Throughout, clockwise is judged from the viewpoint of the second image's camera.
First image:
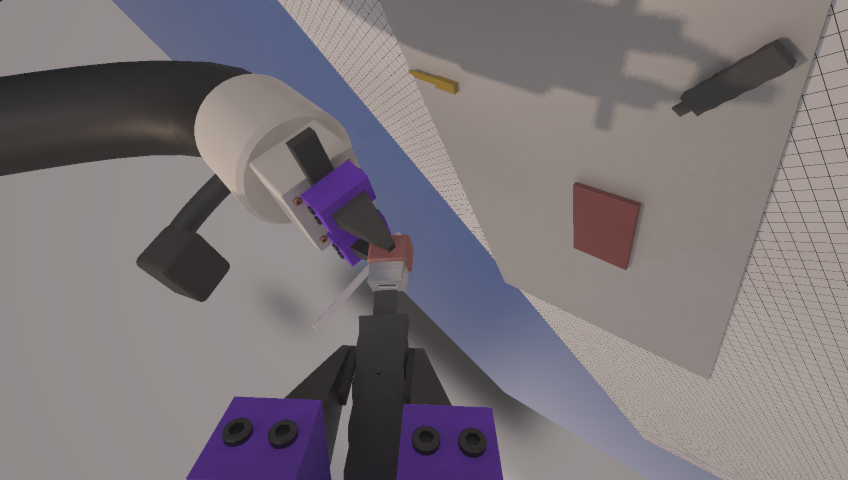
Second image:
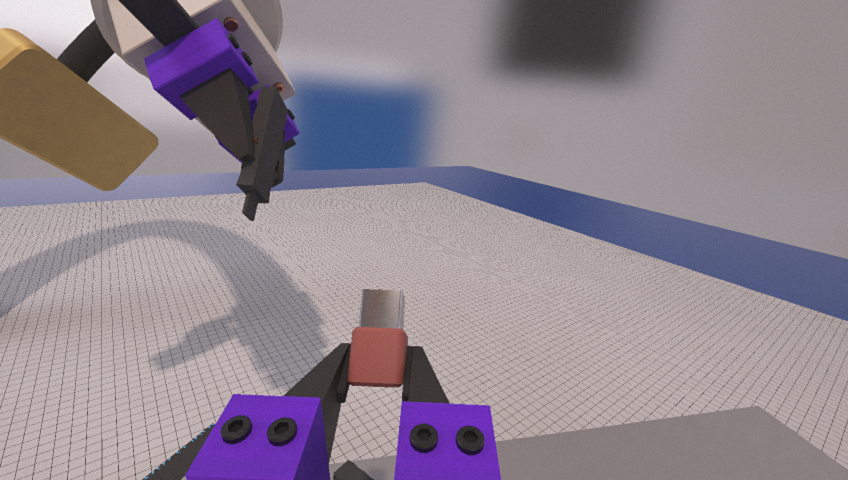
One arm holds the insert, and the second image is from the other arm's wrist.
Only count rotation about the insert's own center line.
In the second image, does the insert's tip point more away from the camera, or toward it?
Toward
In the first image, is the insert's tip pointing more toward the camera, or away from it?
Away
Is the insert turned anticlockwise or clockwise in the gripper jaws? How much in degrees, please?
Clockwise, 8 deg
